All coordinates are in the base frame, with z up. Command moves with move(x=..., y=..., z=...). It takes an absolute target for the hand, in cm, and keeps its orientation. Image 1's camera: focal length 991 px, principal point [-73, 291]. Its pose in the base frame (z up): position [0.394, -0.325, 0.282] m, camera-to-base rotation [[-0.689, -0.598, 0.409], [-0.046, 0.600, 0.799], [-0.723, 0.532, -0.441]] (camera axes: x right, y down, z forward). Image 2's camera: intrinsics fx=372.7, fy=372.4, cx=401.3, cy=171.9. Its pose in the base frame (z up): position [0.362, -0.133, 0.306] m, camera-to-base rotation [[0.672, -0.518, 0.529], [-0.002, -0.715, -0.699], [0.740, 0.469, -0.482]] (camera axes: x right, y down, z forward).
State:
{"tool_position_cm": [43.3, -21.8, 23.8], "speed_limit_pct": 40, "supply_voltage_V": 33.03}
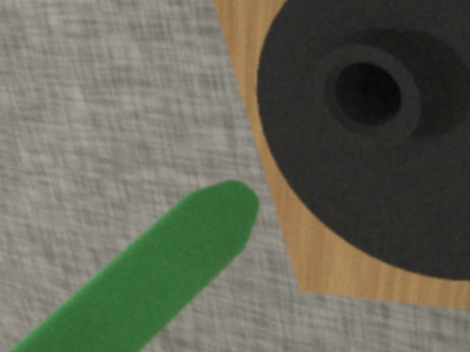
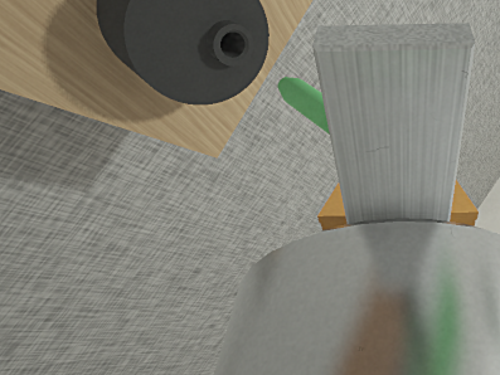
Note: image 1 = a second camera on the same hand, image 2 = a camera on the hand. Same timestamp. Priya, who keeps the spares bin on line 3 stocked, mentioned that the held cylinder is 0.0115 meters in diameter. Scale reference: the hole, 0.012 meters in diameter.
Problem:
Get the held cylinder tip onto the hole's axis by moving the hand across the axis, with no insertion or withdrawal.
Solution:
move(x=43.4, y=-21.4, z=23.8)
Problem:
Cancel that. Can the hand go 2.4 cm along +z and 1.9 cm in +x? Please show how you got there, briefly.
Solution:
Now at [43.3, -21.8, 23.8]
Move by [1.9, 0.0, 2.4]
x: 43.3 + 1.9 = 45.2
y: -21.8 + 0.0 = -21.8
z: 23.8 + 2.4 = 26.2
So: move(x=45.2, y=-21.8, z=26.2)
